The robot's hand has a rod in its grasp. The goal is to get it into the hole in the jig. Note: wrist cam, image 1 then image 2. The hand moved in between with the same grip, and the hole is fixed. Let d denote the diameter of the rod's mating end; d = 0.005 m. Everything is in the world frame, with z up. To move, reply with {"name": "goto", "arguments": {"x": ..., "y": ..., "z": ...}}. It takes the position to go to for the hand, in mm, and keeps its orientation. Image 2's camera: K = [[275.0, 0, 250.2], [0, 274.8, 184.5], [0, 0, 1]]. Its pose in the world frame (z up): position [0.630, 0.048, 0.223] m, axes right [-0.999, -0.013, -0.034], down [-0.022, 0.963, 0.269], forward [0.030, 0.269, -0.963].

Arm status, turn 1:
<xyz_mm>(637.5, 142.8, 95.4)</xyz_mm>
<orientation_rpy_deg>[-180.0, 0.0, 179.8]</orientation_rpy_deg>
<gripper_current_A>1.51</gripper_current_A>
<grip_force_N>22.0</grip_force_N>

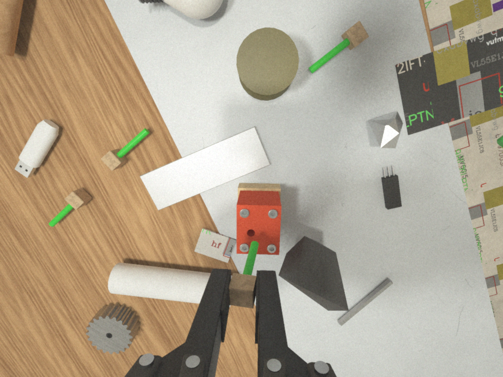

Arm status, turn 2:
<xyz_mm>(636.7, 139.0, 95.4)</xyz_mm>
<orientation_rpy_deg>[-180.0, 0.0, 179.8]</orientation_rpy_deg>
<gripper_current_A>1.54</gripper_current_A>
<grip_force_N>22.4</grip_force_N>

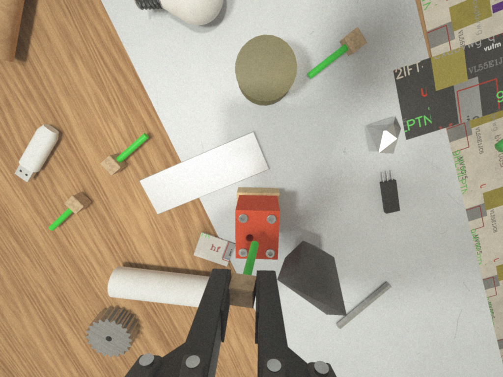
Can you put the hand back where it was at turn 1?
{"name": "goto", "arguments": {"x": 637.5, "y": 142.8, "z": 95.4}}
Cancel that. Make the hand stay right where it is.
{"name": "goto", "arguments": {"x": 636.7, "y": 139.0, "z": 95.4}}
